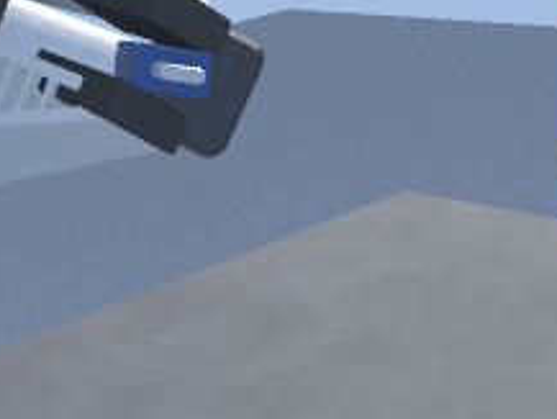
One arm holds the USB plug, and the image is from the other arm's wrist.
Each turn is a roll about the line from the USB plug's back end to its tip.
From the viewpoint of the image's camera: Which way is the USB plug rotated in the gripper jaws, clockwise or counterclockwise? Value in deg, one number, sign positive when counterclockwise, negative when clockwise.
18.5
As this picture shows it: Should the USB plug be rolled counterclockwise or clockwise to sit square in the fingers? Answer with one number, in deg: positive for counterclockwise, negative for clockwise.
-18.5
